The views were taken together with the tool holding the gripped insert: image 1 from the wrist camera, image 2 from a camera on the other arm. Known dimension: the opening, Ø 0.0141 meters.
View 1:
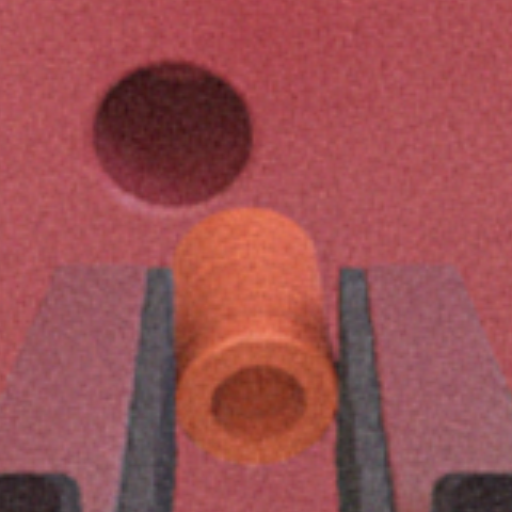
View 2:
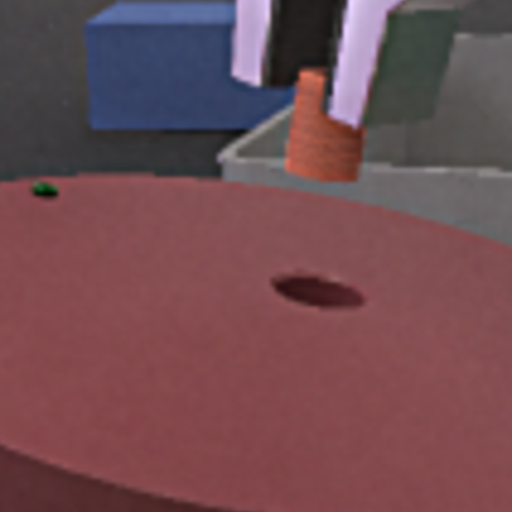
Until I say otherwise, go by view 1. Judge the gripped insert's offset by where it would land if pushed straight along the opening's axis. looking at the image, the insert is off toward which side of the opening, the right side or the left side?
the right side
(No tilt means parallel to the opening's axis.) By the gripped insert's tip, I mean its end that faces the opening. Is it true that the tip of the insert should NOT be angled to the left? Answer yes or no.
yes
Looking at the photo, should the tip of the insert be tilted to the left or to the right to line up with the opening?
To the right.
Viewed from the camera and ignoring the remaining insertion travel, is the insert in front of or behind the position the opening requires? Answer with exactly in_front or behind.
behind
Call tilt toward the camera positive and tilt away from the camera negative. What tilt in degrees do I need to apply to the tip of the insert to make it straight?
-3.8°
